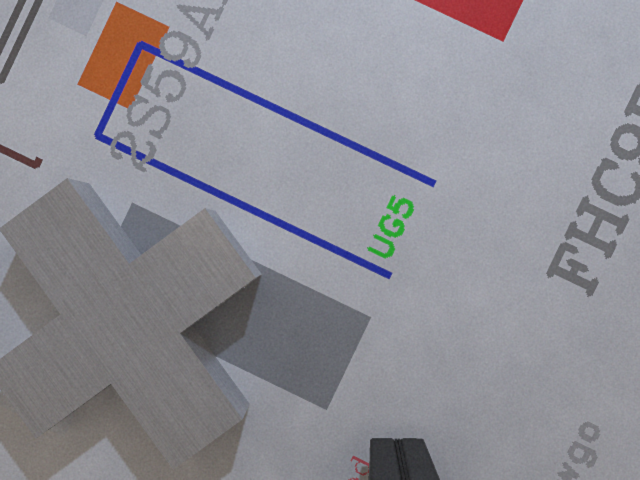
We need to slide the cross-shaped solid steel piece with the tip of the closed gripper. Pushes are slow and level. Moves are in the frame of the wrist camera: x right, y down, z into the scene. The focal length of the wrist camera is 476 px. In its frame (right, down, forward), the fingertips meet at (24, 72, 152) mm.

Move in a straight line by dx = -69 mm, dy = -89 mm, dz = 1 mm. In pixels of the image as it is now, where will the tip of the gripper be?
(182, 188)

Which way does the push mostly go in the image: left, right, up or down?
up

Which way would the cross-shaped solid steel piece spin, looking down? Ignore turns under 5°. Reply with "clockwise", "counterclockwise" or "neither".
counterclockwise
